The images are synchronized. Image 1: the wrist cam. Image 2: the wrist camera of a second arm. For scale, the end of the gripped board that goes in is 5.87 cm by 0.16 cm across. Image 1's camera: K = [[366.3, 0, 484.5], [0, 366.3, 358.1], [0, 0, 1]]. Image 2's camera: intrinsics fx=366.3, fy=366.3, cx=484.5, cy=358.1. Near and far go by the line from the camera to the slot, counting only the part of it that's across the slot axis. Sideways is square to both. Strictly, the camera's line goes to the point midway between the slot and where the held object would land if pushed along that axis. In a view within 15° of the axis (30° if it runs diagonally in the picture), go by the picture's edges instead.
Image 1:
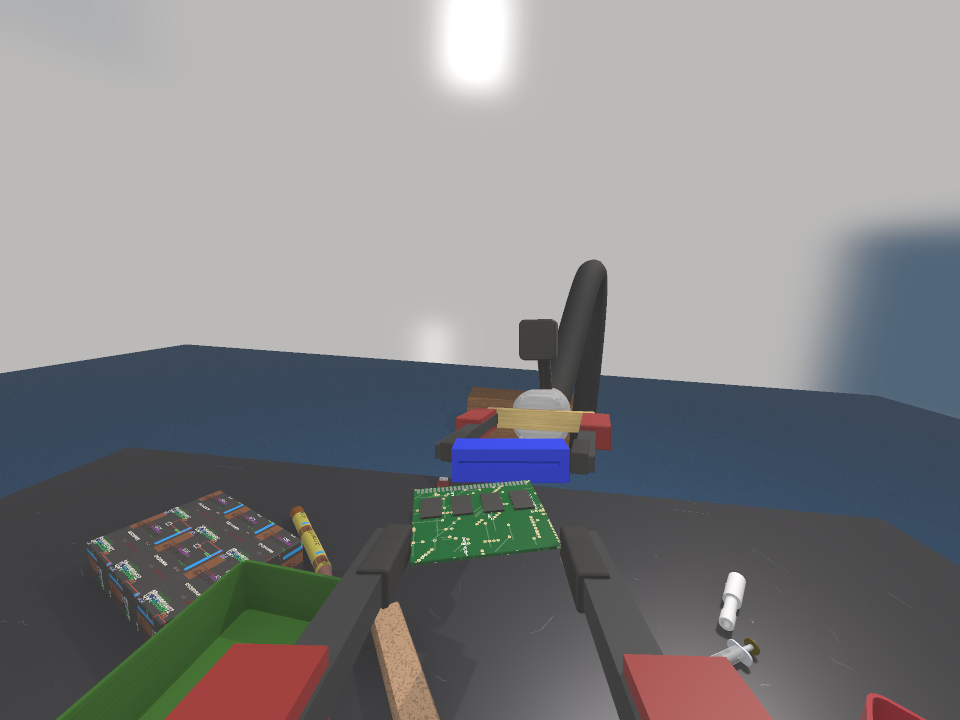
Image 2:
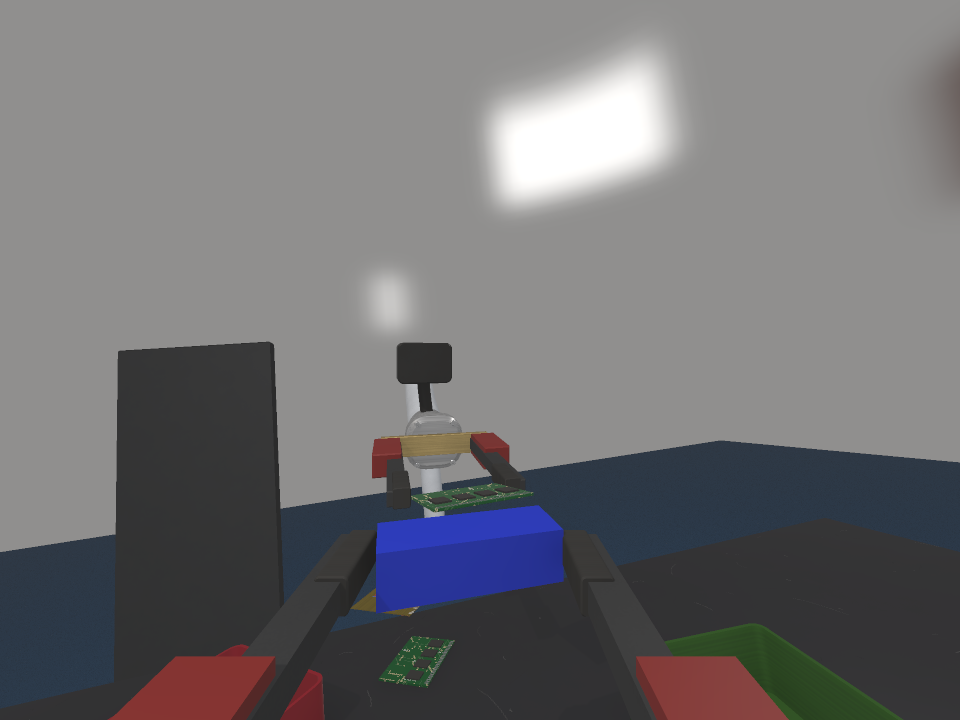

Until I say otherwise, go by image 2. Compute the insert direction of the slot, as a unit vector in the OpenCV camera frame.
[0.26, 0.00, -0.97]
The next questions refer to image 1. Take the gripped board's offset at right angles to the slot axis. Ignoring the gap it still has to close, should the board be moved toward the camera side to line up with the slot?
Yes
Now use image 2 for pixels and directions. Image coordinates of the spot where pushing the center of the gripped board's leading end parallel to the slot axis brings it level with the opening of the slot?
(506, 529)
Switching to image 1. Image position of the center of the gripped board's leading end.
(473, 485)
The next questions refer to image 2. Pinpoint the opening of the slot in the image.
(464, 533)
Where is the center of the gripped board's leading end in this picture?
(487, 502)
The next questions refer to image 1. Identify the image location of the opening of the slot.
(508, 463)
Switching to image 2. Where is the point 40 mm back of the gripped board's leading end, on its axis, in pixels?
(459, 491)
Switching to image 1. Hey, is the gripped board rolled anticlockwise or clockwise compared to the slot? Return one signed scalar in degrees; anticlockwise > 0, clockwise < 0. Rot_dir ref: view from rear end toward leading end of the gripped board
0
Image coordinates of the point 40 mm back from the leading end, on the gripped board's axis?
(485, 541)
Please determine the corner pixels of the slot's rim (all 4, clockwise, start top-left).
(458, 460), (559, 461), (559, 466), (458, 466)
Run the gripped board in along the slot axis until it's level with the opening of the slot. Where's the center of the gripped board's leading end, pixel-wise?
(477, 464)
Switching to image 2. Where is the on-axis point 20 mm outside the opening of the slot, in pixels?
(456, 514)
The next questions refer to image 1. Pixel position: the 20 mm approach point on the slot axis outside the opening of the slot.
(509, 475)
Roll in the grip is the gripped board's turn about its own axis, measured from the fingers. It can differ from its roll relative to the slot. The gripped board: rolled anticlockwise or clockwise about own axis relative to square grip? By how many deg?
Clockwise, 1°
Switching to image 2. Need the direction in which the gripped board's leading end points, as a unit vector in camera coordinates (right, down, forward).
[0.43, -0.19, -0.88]
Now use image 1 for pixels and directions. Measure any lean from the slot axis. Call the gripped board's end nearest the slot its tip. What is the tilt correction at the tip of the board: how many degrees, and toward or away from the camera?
10° away from the camera
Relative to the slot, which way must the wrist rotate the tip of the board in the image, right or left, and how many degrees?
Right, 12 degrees
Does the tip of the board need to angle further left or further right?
Further right
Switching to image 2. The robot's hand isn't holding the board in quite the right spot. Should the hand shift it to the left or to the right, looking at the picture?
It should shift it to the left.
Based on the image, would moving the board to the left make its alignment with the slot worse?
No
